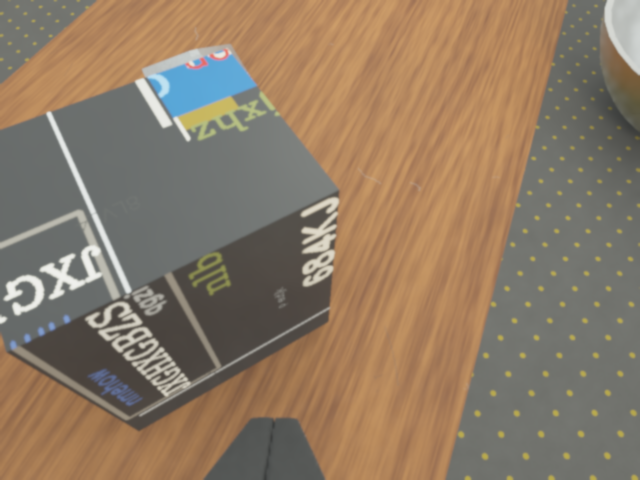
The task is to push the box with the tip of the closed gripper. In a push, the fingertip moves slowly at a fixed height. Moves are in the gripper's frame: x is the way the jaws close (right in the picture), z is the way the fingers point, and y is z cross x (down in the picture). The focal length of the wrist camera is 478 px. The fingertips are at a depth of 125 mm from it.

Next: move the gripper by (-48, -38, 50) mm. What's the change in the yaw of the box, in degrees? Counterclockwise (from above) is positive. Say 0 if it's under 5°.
-28

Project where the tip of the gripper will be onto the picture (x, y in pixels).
(140, 222)

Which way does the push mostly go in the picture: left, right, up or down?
up

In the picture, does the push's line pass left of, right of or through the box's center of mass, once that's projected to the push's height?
Left of it
